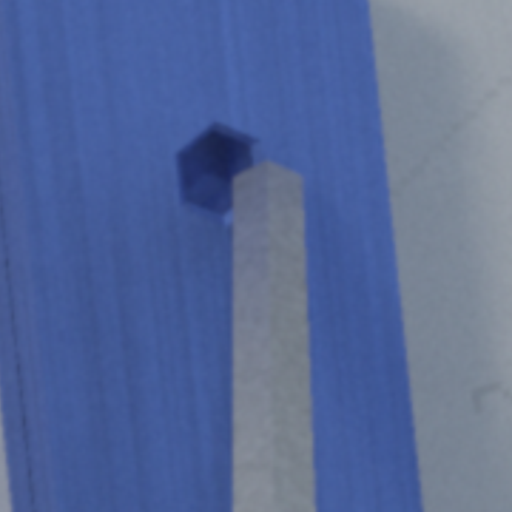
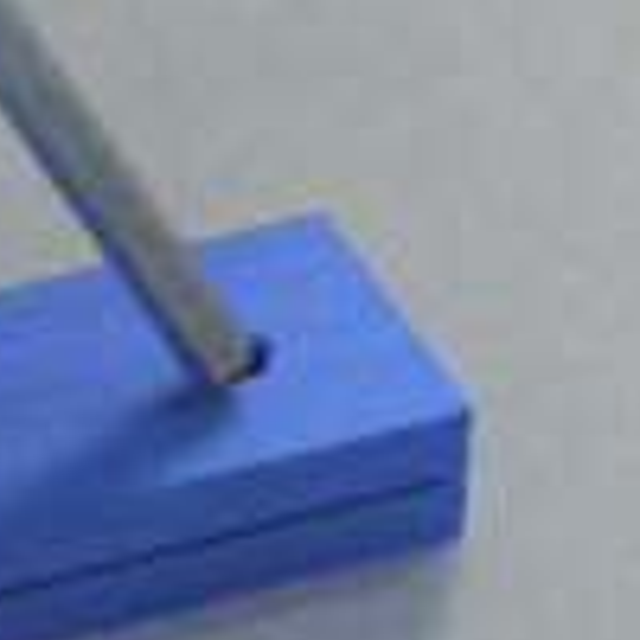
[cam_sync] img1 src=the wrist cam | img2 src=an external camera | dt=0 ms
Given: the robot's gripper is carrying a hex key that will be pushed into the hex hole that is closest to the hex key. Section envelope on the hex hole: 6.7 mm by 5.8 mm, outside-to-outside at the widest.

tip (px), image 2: [226, 366]
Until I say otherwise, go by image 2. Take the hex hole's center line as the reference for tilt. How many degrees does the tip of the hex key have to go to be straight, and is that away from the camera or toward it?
10°, away from the camera
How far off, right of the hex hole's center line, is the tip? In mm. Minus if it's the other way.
-0.2
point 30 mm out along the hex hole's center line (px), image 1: [377, 215]
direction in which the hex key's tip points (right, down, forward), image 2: [0.55, 0.76, 0.36]
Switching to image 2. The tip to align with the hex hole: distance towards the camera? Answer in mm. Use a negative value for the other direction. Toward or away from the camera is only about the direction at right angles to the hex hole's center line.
-3.5
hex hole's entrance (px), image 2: [229, 354]
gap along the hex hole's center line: 1.5 mm
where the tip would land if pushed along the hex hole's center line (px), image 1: [260, 188]
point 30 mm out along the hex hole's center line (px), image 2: [238, 49]
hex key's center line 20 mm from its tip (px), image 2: [92, 176]
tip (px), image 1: [268, 190]
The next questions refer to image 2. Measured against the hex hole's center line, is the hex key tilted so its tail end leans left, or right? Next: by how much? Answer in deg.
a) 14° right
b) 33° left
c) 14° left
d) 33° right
b
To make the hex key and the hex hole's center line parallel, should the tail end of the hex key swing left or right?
right
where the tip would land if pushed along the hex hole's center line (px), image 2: [225, 381]
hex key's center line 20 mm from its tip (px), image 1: [271, 357]
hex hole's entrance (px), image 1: [221, 173]
